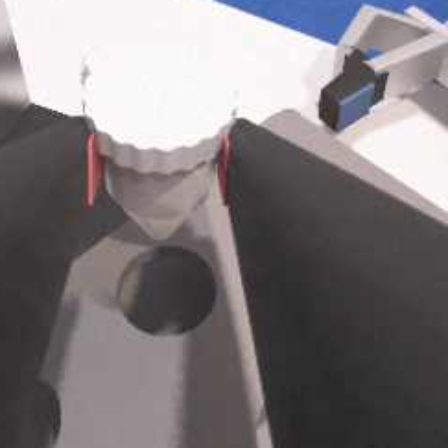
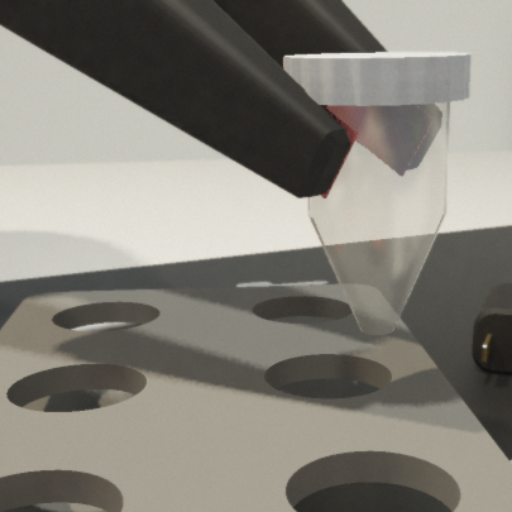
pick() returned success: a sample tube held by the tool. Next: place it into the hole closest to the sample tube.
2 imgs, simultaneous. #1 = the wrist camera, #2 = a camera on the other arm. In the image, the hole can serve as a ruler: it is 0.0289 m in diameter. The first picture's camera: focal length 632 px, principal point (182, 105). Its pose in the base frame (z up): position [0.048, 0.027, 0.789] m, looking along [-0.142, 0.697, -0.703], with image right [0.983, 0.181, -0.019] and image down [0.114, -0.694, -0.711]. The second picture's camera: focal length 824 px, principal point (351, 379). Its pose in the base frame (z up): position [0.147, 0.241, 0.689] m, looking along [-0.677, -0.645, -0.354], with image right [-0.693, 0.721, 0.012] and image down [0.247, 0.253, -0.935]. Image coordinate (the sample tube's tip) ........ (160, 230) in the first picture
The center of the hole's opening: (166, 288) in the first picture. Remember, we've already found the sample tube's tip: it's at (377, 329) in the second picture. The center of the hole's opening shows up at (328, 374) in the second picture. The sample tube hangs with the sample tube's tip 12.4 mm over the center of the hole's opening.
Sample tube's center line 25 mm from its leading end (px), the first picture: (160, 175)
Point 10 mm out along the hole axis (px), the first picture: (165, 270)
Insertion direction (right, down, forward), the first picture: [0.02, 0.71, 0.70]
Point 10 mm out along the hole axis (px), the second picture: (328, 332)
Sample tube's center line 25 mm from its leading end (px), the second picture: (377, 213)
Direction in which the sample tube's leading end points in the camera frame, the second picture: [0.01, 0.92, 0.39]
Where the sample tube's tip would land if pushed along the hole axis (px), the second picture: (375, 383)
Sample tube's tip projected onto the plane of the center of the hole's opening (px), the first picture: (161, 253)

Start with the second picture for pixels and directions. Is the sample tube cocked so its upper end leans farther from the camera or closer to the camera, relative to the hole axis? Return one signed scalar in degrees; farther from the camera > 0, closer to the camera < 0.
-2

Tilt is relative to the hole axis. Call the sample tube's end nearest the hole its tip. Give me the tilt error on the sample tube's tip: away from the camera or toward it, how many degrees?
Away from the camera, 2°

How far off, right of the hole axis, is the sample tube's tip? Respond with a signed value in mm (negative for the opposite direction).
10.7

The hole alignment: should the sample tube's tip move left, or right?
Left

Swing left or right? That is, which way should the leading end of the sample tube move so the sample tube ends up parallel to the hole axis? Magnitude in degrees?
1° left

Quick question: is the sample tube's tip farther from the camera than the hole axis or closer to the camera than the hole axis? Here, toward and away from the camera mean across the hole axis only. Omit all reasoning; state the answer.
Closer

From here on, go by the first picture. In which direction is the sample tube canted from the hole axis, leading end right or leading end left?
Left

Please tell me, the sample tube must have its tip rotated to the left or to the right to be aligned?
To the right.
